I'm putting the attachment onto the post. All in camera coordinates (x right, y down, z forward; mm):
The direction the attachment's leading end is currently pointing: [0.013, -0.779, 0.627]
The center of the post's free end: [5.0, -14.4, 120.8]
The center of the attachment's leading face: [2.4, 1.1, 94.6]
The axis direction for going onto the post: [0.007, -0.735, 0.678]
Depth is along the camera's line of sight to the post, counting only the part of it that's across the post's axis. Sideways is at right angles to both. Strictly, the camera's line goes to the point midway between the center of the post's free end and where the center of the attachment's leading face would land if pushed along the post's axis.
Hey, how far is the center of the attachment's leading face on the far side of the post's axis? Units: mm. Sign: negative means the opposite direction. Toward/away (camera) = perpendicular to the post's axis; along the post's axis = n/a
-9

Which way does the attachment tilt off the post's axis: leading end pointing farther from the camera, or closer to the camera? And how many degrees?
closer, 4°

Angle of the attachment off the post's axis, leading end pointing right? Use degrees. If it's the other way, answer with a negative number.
1
